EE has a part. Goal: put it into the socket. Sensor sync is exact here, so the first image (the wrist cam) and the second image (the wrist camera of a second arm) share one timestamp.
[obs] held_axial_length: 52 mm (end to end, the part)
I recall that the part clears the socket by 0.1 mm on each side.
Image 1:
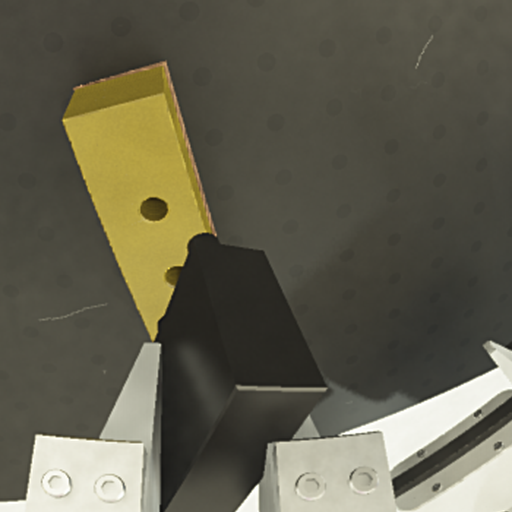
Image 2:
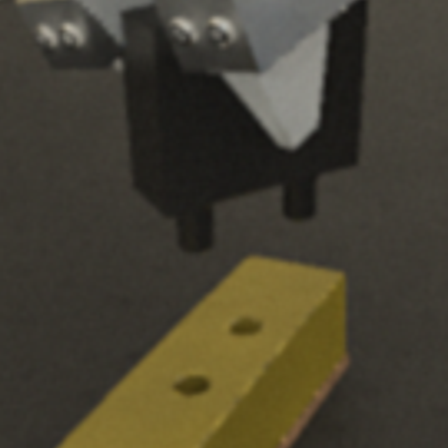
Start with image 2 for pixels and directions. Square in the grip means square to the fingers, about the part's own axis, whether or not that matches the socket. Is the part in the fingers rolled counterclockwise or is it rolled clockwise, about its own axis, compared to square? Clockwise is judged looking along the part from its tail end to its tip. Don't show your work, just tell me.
clockwise
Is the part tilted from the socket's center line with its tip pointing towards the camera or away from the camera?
away
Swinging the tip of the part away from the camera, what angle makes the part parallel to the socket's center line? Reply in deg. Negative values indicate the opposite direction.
-5
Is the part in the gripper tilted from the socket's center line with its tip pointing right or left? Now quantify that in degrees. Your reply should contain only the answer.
left, 3 degrees
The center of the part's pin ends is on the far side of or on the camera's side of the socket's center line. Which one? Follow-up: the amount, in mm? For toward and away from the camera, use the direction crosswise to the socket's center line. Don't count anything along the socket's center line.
far side, 2.7 mm
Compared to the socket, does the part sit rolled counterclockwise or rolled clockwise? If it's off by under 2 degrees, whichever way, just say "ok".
clockwise
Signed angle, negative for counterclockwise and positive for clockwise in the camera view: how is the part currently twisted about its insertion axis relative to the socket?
33°
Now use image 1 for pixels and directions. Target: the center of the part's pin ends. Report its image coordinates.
x=186, y=285
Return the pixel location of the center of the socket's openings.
x=166, y=245
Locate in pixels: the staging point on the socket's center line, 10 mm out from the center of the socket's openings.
x=167, y=265
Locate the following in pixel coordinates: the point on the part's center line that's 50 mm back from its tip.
x=230, y=460
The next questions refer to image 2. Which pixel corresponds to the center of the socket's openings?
x=219, y=353
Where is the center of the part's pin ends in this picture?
x=248, y=229
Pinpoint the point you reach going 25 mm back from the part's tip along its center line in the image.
x=247, y=124
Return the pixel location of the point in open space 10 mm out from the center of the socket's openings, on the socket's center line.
x=215, y=316
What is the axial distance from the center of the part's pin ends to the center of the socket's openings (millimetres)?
29.5 mm
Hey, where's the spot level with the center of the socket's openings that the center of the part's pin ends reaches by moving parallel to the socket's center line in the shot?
x=257, y=342
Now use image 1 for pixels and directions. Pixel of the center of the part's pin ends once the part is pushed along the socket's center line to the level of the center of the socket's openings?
x=180, y=221
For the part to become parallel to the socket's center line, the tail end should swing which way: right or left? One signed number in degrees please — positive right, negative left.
-5
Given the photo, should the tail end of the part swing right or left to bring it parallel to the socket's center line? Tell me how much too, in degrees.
left, 5 degrees
